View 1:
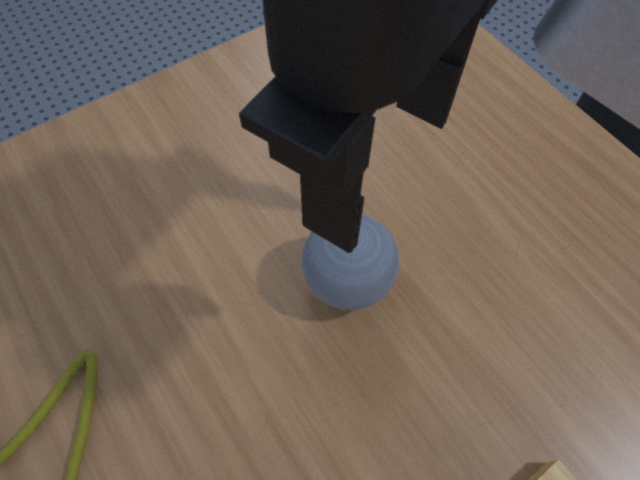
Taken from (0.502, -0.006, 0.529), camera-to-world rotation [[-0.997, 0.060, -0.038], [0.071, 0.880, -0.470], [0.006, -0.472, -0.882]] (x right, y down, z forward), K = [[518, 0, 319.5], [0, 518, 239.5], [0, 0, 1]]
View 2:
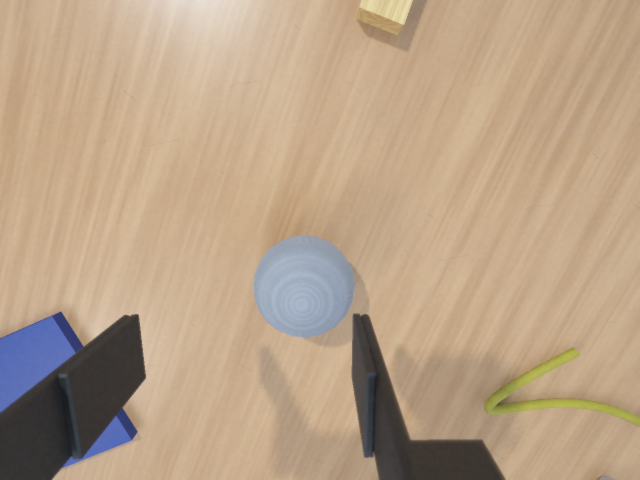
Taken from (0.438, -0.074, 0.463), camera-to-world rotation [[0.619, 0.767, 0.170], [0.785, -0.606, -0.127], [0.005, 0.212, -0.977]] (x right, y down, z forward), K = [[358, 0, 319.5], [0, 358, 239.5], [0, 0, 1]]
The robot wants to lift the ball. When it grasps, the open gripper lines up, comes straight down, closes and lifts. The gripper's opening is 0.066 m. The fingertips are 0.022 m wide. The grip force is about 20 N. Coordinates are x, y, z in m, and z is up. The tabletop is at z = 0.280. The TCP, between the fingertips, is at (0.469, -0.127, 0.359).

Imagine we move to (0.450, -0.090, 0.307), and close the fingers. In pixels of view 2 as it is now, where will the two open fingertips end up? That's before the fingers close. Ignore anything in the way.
(230, 209) and (382, 208)

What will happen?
The fingers miss it, and close on air.
